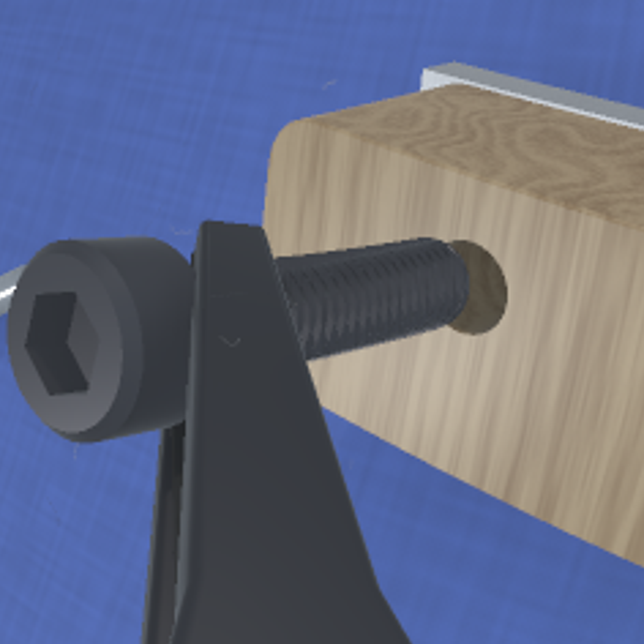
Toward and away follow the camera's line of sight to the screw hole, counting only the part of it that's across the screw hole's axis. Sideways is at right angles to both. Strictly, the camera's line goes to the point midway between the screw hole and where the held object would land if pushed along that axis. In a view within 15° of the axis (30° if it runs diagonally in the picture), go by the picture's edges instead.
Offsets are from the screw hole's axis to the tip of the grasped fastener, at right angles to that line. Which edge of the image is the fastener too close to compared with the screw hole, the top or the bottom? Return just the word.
top

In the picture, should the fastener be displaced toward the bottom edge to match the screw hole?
Yes

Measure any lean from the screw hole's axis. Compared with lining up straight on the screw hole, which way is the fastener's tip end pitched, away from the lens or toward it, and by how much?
Away from the lens, 8°

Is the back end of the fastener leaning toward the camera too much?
Yes

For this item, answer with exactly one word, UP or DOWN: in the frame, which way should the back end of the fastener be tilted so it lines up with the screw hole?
DOWN

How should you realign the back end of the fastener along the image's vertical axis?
Tilt it down

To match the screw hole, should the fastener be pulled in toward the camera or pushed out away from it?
Pulled in

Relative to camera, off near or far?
Far
